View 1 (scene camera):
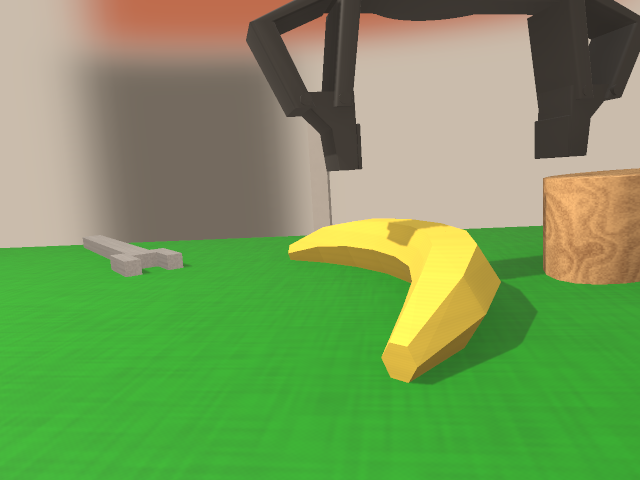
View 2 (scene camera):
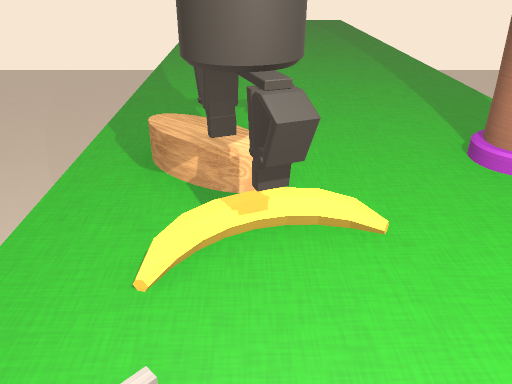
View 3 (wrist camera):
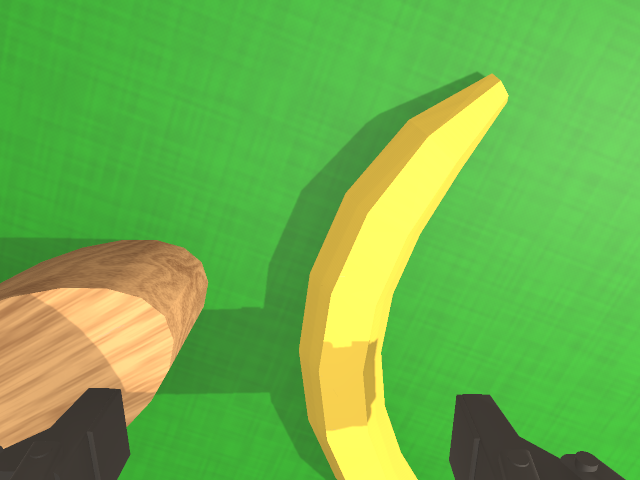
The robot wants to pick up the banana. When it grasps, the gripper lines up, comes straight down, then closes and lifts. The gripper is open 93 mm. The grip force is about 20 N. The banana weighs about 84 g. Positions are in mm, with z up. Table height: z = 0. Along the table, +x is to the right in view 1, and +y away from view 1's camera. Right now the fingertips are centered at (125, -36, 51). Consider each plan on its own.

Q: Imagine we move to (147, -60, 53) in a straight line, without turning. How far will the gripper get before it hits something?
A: All the way

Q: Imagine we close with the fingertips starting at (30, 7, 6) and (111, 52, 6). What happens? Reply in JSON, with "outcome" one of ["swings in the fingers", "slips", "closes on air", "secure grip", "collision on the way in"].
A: {"outcome": "secure grip"}

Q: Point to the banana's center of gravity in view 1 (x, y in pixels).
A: (402, 258)
